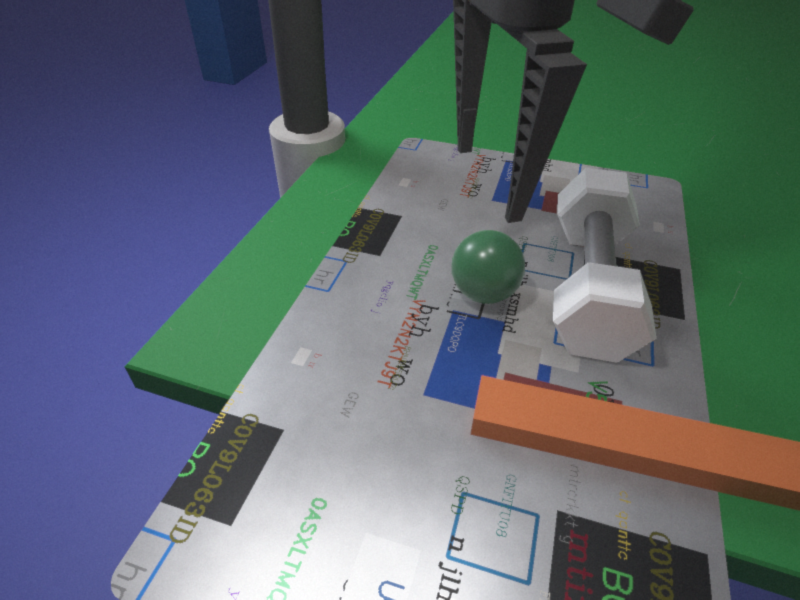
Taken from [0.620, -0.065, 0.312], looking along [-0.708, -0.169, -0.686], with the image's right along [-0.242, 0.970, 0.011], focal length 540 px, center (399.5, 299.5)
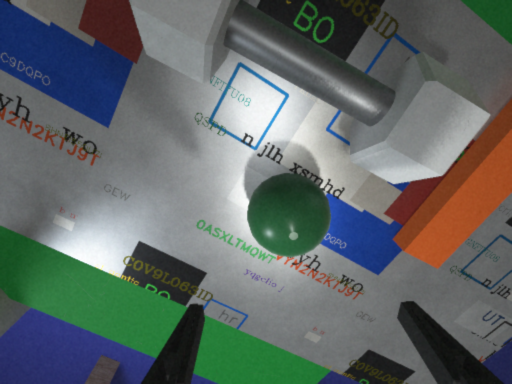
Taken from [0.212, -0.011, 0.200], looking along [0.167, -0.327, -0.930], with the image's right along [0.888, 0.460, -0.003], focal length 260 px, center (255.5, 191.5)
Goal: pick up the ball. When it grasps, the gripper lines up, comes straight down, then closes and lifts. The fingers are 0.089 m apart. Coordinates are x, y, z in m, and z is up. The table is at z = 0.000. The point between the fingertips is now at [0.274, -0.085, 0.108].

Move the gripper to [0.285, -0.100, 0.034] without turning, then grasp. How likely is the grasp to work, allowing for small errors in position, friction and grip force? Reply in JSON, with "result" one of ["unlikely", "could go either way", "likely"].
{"result": "unlikely"}

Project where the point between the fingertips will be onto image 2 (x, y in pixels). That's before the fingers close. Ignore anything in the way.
[288, 251]

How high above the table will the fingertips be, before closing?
0.034 m
